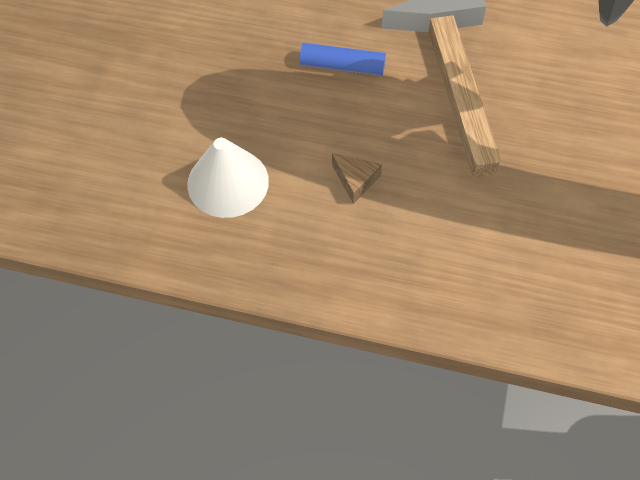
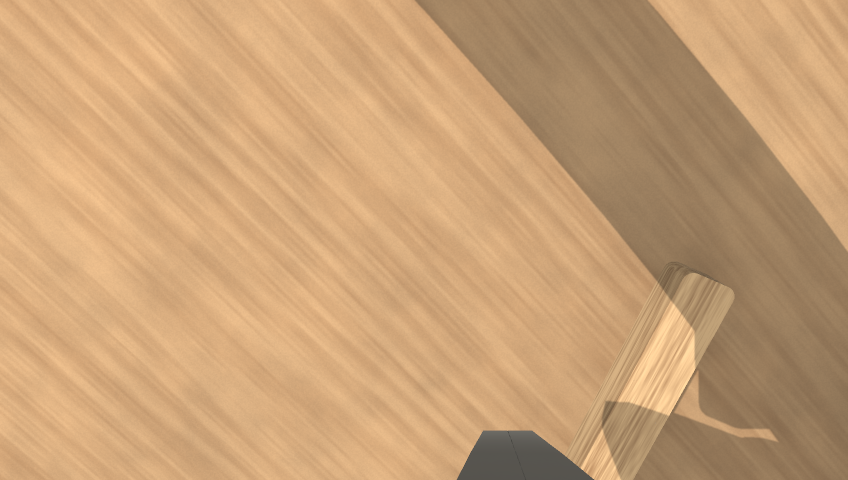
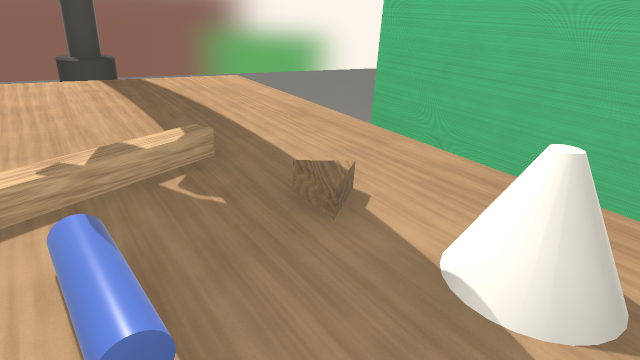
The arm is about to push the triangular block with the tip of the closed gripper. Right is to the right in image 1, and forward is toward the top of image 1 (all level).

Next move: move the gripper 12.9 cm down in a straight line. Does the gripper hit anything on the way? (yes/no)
no
